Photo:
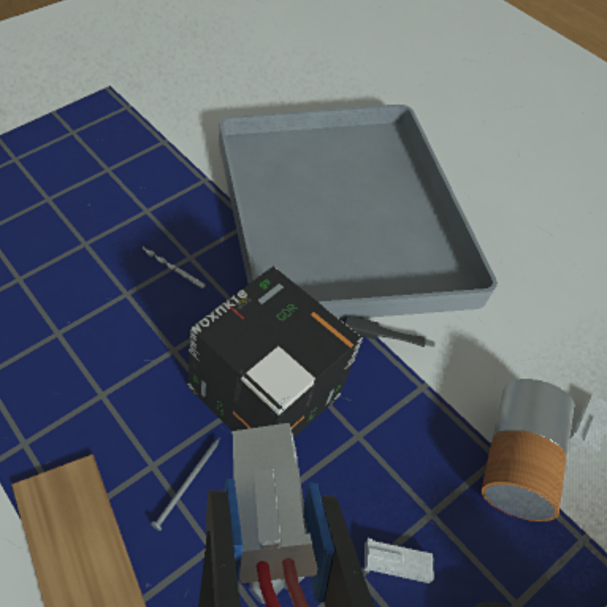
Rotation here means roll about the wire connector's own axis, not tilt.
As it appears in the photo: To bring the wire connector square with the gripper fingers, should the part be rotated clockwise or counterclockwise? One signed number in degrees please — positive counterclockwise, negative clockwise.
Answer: -17
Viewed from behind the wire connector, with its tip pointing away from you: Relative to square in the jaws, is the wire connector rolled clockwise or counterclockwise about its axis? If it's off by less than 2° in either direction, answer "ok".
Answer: counterclockwise
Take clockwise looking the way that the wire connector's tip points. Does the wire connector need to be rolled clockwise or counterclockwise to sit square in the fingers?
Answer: clockwise
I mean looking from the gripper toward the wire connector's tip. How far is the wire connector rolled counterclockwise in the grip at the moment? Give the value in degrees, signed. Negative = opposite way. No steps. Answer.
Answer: 17
